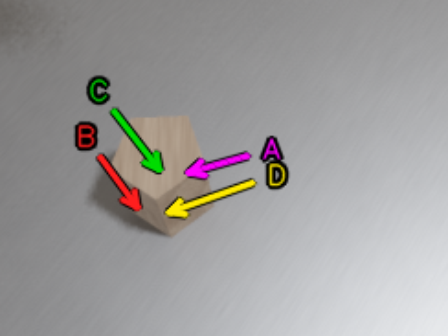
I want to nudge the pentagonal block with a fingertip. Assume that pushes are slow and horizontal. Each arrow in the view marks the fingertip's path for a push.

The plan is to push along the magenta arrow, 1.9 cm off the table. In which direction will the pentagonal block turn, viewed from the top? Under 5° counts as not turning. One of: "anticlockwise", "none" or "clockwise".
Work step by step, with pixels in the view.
The push goes from (247, 156) to (189, 172).
In the view, it goes mostly left.
The center of mass is at (165, 175).
The push's line passes through the center of mass.
Pushing left, through the center of mass, slides it with almost no turn.
Answer: none
